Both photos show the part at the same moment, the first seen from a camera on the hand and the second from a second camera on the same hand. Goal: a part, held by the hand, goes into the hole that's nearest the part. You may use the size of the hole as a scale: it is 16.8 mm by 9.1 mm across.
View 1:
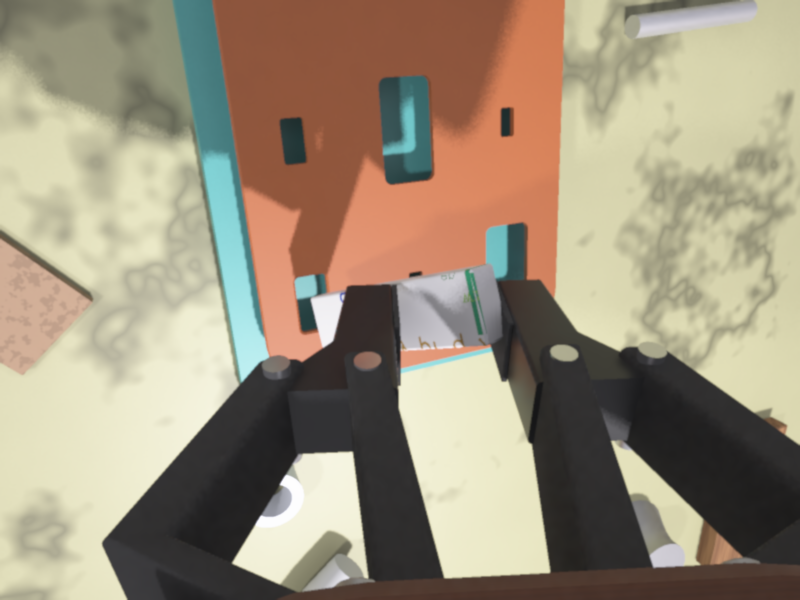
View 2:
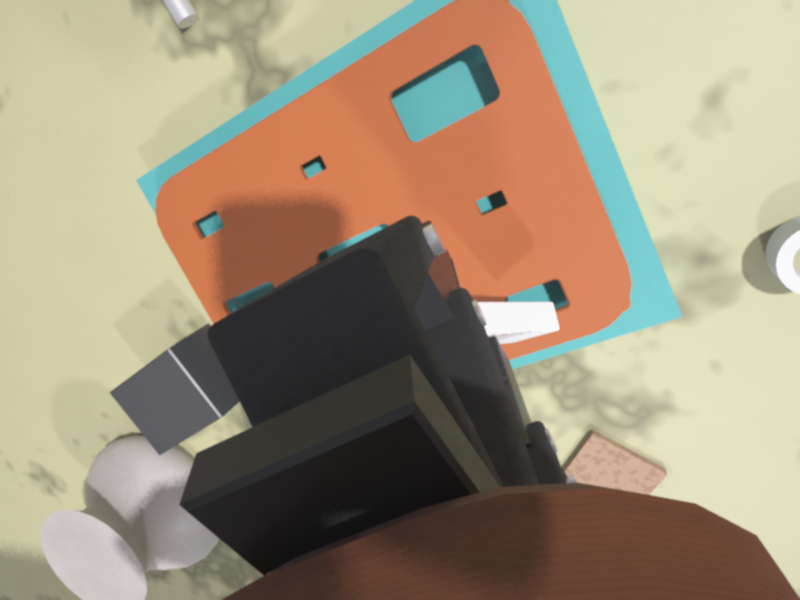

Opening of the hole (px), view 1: (313, 304)
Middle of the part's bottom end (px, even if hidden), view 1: (327, 323)
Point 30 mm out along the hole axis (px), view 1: (343, 341)
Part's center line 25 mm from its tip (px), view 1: (394, 315)
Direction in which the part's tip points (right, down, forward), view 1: [-0.71, 0.10, 0.70]
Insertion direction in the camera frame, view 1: [-0.37, -0.29, 0.88]
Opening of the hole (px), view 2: (536, 302)
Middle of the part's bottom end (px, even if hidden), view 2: (531, 322)
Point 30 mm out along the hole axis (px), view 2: (525, 344)
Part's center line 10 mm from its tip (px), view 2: (511, 323)
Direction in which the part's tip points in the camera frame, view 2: [0.70, 0.00, 0.72]
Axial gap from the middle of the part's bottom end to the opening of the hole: 15.8 mm
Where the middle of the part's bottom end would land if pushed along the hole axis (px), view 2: (537, 302)
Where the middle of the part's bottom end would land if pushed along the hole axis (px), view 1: (313, 304)
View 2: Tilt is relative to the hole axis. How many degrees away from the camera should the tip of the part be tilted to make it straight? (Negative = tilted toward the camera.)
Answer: -13°
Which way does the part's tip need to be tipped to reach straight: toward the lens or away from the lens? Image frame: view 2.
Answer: Toward the lens, by 13°.
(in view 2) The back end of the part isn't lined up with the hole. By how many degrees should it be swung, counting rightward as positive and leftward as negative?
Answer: +30°
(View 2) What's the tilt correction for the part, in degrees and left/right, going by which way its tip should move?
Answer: 30° left
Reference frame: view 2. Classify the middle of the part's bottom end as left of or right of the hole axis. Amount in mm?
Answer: 0.3 mm right
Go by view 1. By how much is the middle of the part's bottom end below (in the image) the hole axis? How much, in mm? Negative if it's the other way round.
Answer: 0.3
